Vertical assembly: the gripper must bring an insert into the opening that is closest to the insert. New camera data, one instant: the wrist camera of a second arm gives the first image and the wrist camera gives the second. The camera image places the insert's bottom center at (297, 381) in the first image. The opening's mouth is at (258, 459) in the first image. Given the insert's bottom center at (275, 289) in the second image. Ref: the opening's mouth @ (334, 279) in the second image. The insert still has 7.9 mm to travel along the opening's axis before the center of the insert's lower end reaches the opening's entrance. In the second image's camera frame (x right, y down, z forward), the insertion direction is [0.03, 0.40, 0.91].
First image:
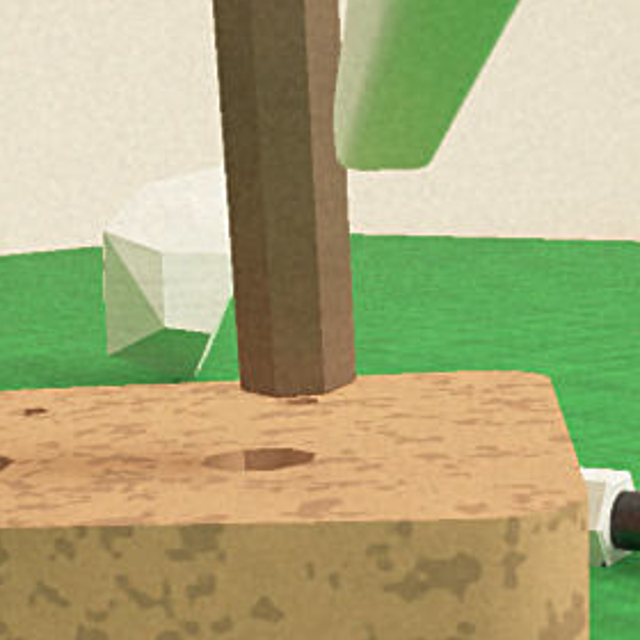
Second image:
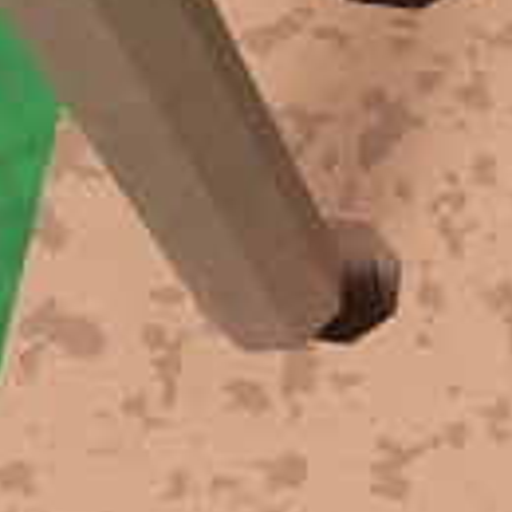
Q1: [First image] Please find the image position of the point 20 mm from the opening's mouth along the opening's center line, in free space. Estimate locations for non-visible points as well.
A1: (247, 251)
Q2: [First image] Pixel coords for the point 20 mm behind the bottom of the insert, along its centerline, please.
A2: (284, 164)
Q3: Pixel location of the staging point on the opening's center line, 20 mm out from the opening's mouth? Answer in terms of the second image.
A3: (316, 178)
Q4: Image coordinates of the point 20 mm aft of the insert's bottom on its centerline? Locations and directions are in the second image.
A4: (212, 180)
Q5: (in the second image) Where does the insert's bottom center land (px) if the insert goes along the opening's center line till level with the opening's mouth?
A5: (284, 325)
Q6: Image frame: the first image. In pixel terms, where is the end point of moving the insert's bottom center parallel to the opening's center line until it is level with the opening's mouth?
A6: (300, 465)
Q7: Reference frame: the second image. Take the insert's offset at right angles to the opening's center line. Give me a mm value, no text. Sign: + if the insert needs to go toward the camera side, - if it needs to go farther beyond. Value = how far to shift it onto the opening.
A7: -3.0
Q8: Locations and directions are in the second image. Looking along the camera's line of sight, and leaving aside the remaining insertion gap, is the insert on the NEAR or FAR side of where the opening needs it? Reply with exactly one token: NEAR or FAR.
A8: NEAR
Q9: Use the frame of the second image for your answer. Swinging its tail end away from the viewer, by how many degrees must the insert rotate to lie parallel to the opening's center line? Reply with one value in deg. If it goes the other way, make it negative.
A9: -3
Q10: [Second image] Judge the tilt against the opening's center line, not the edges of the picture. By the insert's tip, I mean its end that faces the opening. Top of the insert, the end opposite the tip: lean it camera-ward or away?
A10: Camera-ward
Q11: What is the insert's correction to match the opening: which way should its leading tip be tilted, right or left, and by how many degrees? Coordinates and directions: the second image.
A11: Left, 7 degrees
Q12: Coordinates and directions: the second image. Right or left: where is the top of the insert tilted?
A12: left
